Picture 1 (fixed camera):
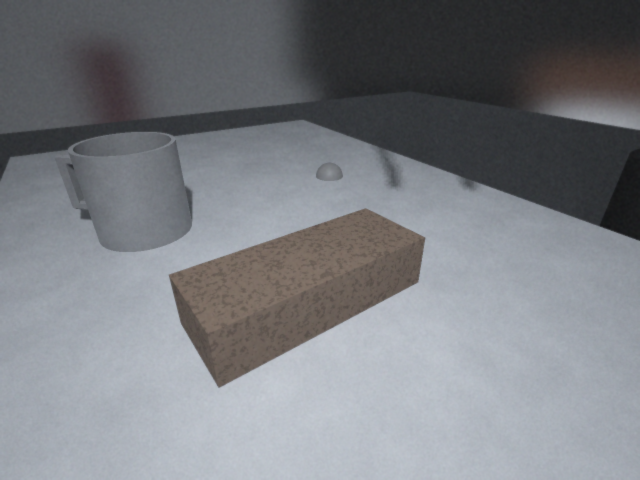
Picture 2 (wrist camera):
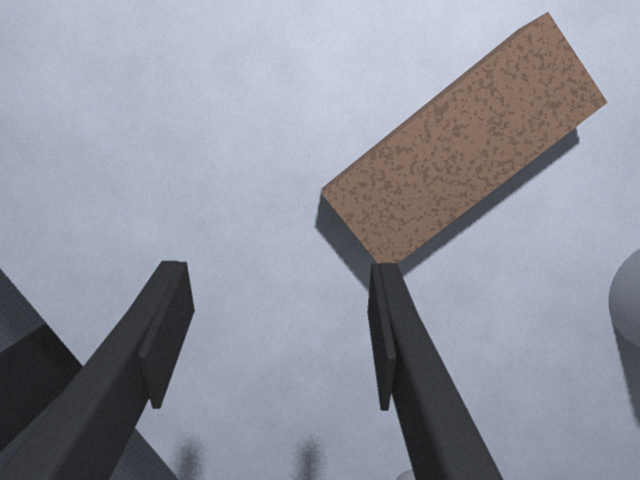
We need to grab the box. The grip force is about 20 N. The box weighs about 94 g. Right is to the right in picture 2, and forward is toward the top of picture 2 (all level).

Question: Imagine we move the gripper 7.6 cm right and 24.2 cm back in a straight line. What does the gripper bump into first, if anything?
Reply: Nothing
